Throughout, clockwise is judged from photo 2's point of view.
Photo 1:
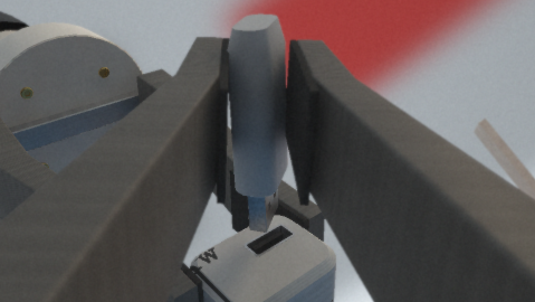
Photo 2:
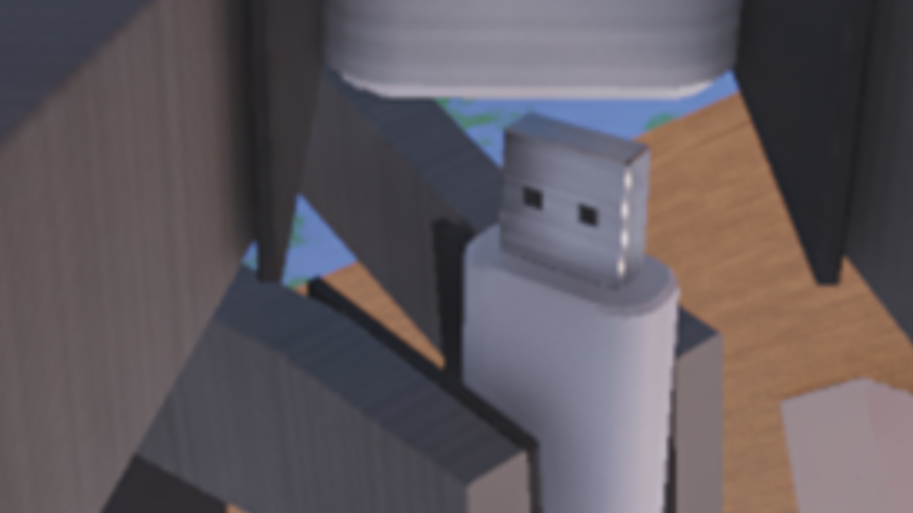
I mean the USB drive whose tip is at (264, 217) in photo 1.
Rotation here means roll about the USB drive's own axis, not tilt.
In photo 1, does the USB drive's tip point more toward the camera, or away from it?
Away
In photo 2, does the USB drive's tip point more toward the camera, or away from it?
Toward
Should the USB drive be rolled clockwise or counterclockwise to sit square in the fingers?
Clockwise
